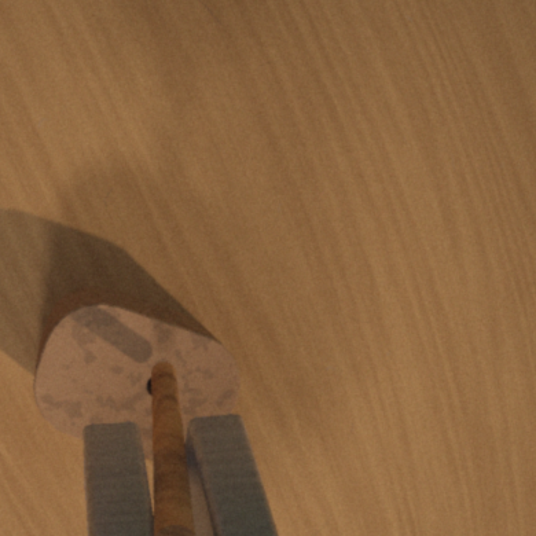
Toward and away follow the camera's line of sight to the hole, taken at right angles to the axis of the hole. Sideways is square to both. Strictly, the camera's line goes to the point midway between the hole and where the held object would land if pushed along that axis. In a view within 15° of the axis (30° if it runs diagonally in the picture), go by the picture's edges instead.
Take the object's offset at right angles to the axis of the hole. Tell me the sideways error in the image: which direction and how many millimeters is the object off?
Right, 1.9 mm

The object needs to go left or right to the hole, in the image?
Left

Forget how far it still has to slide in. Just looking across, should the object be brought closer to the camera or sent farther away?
farther away

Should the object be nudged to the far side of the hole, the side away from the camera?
Yes

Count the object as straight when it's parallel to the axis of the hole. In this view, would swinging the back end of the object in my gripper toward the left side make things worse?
Yes

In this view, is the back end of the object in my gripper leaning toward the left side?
Yes

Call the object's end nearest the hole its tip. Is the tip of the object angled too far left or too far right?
Too far right
